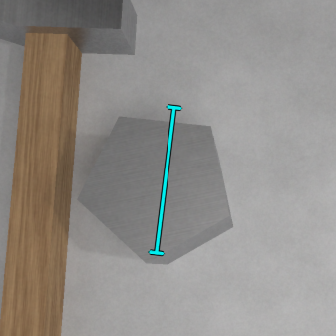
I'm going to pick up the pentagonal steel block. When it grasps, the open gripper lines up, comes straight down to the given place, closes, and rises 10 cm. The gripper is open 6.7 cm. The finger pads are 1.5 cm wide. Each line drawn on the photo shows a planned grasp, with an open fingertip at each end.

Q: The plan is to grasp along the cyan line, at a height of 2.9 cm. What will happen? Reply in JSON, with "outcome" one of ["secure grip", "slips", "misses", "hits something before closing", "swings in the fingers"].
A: {"outcome": "hits something before closing"}
